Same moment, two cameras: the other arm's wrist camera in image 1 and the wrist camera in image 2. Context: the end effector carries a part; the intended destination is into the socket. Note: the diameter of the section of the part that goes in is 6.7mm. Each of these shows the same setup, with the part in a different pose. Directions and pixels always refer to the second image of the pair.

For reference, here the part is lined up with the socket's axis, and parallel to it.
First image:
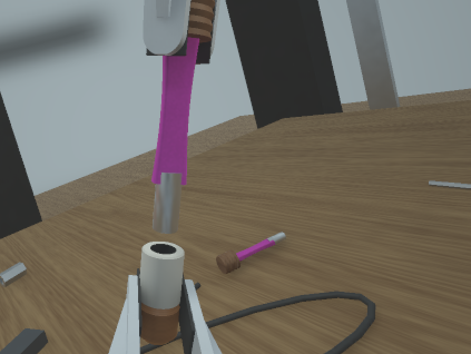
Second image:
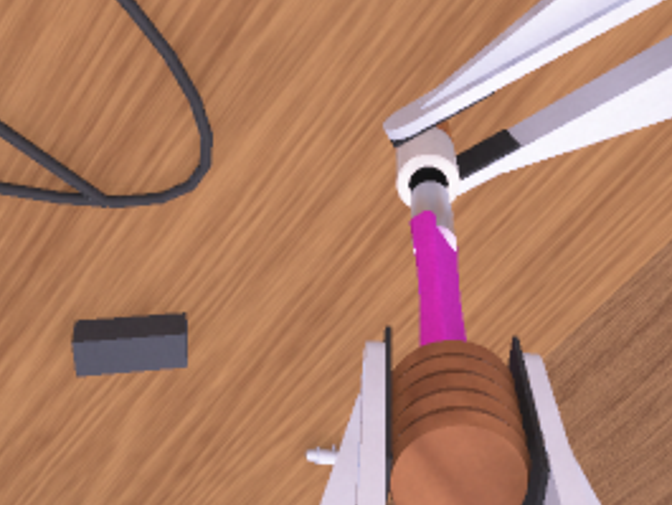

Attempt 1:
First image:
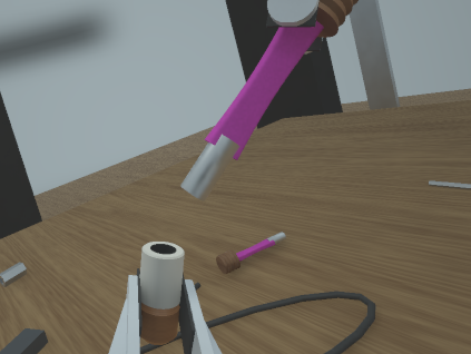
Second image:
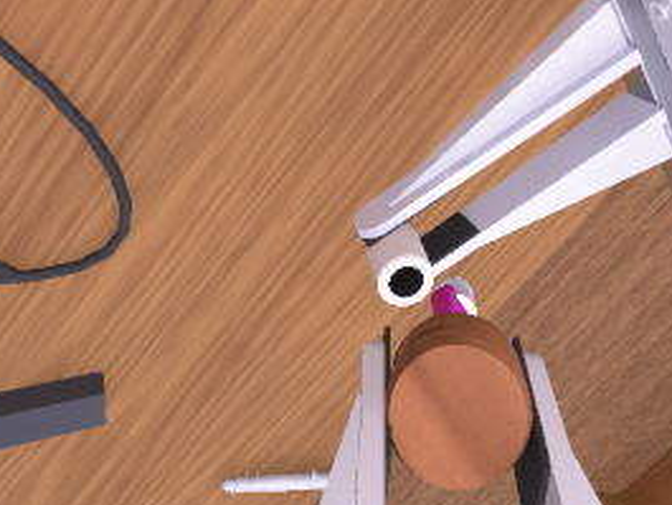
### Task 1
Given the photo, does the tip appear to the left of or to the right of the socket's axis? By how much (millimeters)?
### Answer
Right, 6.9 mm

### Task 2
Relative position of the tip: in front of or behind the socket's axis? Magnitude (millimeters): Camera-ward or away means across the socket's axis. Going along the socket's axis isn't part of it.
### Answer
In front, 5.6 mm

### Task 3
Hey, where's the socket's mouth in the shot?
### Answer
[406, 281]

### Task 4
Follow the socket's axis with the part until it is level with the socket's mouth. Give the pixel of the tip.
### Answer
[430, 243]

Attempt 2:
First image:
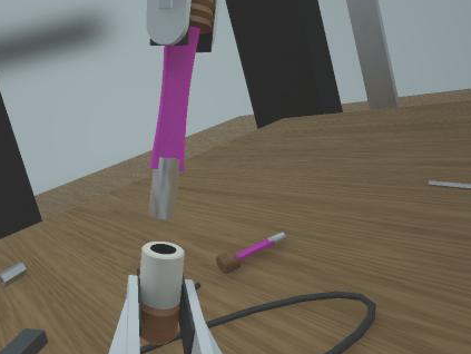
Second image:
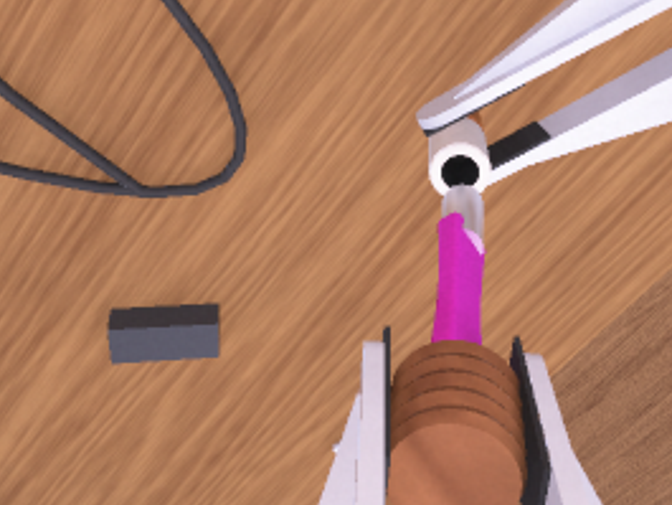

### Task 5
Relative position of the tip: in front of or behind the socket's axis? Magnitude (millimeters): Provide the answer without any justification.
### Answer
Behind, 1.3 mm

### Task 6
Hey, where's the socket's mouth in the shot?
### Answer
[460, 172]

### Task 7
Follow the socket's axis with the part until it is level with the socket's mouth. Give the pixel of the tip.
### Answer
[460, 179]

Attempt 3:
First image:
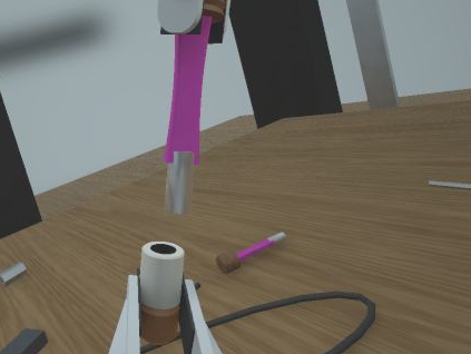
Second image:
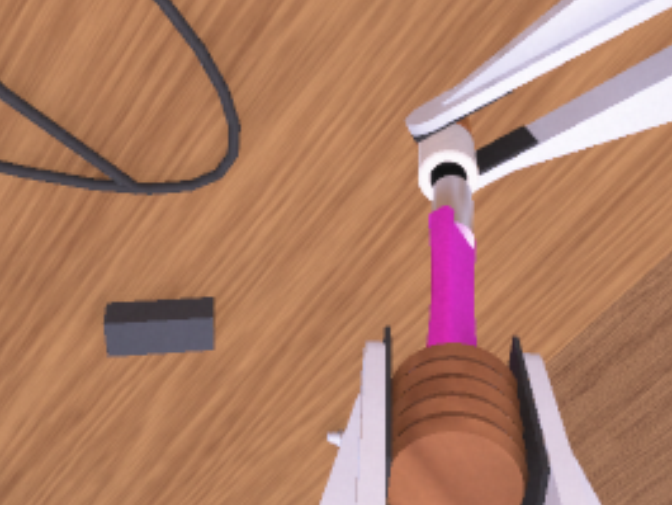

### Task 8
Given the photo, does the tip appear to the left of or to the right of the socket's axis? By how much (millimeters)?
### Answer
Right, 0.4 mm

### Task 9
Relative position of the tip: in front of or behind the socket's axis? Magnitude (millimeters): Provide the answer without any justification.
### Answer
In front, 2.9 mm

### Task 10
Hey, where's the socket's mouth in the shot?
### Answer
[448, 178]

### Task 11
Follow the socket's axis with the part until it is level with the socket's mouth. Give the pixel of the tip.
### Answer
[449, 164]
